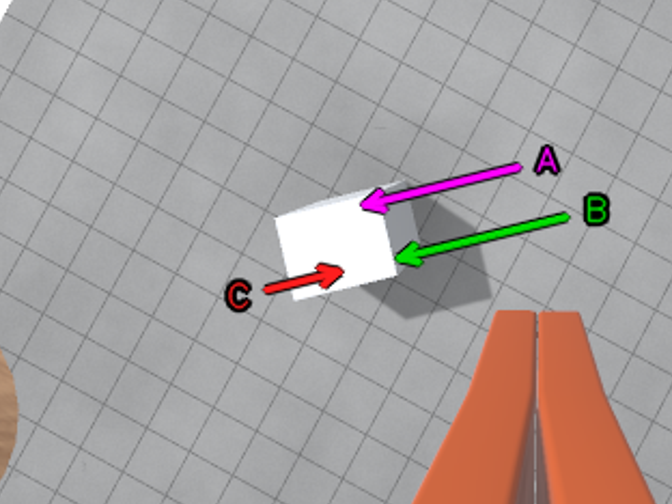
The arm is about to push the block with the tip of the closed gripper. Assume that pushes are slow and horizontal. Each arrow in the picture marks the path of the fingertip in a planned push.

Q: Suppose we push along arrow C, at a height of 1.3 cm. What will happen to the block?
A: It slides, and turns counterclockwise by about 30° (seen from above).
